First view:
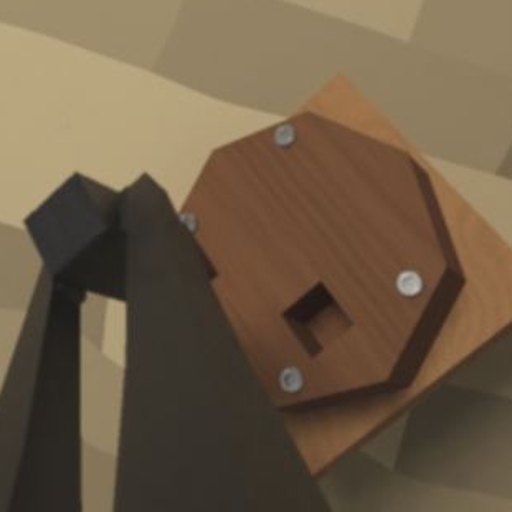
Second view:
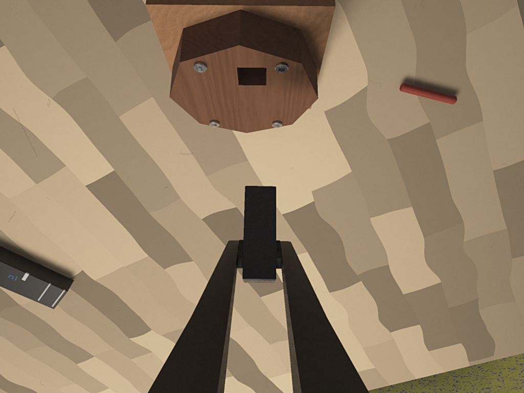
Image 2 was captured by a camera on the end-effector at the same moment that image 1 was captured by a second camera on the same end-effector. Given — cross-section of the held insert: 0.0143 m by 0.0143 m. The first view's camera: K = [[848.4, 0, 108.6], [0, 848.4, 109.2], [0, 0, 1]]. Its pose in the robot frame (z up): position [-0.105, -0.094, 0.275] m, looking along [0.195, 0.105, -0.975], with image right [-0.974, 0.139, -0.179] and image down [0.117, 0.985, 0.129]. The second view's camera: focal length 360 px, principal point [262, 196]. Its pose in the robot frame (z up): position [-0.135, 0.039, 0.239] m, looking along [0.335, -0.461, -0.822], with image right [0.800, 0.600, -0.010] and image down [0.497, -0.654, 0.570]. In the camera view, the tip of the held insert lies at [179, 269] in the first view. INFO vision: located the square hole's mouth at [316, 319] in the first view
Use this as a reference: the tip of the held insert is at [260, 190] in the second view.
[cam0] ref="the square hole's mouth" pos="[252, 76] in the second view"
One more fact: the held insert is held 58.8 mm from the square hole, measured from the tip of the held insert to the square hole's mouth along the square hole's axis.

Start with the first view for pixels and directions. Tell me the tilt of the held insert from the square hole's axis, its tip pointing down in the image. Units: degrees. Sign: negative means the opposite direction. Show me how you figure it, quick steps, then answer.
Tip at [179, 269]
30 mm back along its center line: [100, 239]
If it were straight, that would be at [100, 239]
The difference has a component of 0.0 px up in the image
At about 5.32 px/mm, that's 0.0 / 5.32 = 0.0 mm
Its rear end leans asin(0.0 / 30) = 0° that way
Final answer: 0
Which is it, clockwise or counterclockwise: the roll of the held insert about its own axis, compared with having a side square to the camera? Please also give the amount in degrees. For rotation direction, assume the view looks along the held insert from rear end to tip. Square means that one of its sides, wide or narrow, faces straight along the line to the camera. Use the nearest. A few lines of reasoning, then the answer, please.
Across its tip, its midline runs from [157, 288] to [201, 250]
Square to the camera, that would run from [168, 298] to [189, 241]
So it's rolled about 33° clockwise
Final answer: clockwise, 33°
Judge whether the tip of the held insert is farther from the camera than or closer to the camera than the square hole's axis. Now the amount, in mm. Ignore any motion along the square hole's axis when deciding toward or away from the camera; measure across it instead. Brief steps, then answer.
The first view: tip at [179, 269], square hole at [316, 319]
The second view: tip at [260, 190], square hole at [252, 76]
Let g be the gap along the axis, d the offset away from the first view's camera, and s the offset downward in the first view
s ≈ 1.0 mm
In the first view it looks 30.1 mm out along the axis: 0.39 g + 0.92 d = 30.1
In the second view it looks 51.0 mm out along the axis: 0.81 g + 0.49 d - 0.33 s = 51.0
Solving: g = 58.6 mm, d = 7.9 mm
Final answer: farther, 7.9 mm
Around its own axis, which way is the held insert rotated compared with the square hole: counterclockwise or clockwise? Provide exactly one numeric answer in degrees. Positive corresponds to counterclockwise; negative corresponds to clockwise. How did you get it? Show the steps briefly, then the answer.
Across its tip, its midline runs from [157, 288] to [201, 250]
Matched to the square hole, that would run from [157, 289] to [201, 250]
So it's rolled about 1° clockwise
Final answer: -1
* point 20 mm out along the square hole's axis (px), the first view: [285, 307]
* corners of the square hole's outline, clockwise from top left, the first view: [280, 314], [320, 280], [354, 324], [311, 359]
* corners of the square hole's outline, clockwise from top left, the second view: [236, 67], [266, 67], [266, 85], [238, 85]
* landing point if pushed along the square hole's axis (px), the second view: [262, 84]
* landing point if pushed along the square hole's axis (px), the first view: [288, 312]
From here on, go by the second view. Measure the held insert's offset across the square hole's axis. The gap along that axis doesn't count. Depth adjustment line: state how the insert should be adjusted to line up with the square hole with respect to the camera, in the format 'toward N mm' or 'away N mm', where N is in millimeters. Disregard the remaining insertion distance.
toward 6.2 mm
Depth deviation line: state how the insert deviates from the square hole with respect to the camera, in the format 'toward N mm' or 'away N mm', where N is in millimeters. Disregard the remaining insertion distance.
away 6.2 mm
